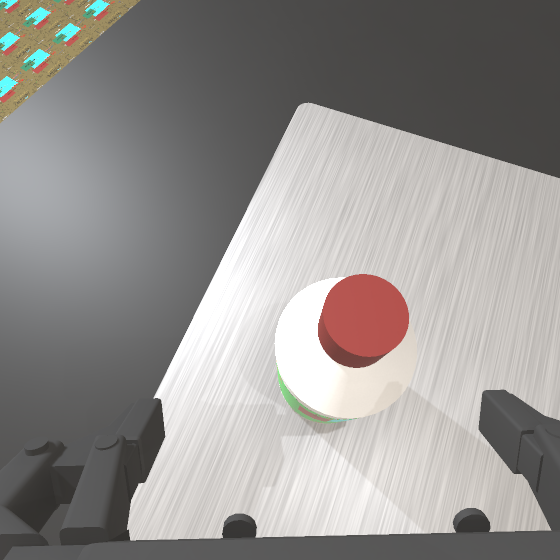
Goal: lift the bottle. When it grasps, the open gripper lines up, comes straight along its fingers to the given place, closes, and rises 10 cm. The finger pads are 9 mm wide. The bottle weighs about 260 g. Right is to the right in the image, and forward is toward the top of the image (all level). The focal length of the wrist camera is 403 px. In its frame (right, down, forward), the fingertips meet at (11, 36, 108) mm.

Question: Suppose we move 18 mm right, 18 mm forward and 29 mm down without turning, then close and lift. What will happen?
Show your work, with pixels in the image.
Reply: Open fingertips: (242, 367) and (484, 361)
Their height above the table: 140 mm
Way in: clear.
The fingers overlap it by 7 mm from their tips.
They meet a corner or a slope.
That's too steep for friction to hold.
Answer: It slips out as the fingers close.

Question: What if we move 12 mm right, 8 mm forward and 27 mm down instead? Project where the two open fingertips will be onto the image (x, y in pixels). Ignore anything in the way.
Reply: (223, 397) and (474, 390)

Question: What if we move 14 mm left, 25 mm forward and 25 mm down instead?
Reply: (151, 345) and (394, 339)

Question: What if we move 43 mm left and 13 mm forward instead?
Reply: (16, 367) and (317, 360)
